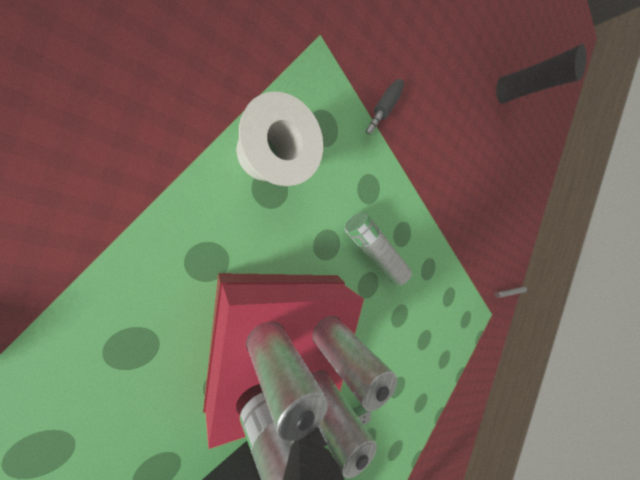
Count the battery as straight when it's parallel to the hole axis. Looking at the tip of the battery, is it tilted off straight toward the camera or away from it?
Toward

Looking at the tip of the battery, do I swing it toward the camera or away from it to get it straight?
Away

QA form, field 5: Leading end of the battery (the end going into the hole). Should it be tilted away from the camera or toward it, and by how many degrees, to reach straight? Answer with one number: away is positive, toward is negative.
4°

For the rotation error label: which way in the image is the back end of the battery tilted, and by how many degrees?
Right, 6°

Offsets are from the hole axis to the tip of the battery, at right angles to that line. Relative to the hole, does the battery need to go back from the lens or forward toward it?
Back from the lens, 3.8 mm.
